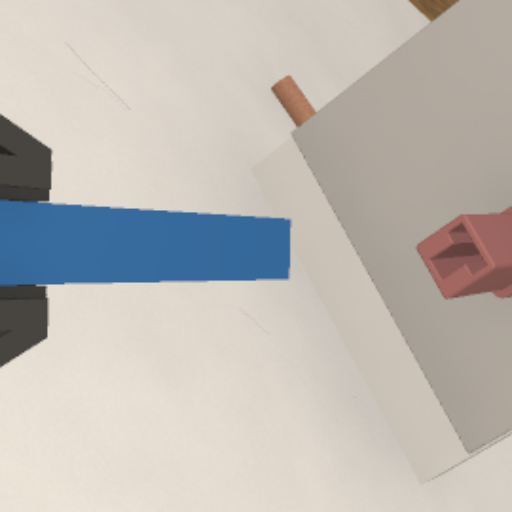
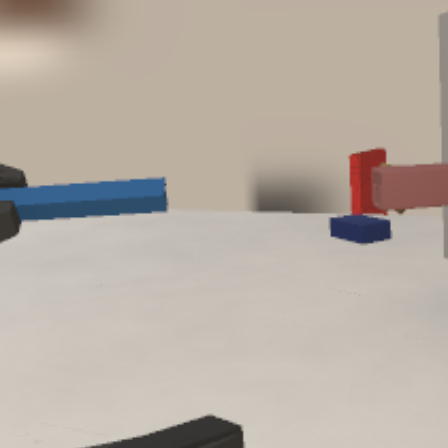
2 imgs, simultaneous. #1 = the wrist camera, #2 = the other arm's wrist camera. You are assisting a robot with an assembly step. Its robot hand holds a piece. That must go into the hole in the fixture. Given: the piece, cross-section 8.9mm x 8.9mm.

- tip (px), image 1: [265, 248]
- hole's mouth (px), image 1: [454, 256]
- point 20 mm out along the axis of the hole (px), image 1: [411, 260]
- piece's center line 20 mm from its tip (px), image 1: [177, 246]
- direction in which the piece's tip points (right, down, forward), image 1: [0.48, 0.01, 0.88]
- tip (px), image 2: [165, 197]
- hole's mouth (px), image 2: [376, 188]
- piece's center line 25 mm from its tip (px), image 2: [90, 202]
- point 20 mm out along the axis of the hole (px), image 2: [316, 192]
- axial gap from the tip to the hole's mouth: 0.0681 m
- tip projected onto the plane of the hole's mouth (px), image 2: [374, 183]
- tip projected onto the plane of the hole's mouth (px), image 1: [451, 238]
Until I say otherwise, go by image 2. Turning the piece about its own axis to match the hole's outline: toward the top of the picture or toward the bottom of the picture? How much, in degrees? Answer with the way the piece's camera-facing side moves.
up, 32.6°
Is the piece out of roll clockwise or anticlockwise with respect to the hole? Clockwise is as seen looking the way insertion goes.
clockwise
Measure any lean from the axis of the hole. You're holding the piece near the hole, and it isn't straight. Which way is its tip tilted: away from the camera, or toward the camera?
toward
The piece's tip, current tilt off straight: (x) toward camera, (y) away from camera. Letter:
x
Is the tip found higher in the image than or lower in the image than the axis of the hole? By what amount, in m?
higher, 0.0019 m
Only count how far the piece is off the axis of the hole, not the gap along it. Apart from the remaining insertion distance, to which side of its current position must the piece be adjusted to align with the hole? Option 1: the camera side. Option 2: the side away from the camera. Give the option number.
1
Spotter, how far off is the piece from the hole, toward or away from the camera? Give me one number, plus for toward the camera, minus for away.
-3.3 mm
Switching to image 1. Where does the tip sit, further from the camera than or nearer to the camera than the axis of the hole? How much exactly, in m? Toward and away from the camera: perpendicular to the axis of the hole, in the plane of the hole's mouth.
further, 0.0003 m
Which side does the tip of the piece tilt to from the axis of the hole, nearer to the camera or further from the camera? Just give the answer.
nearer
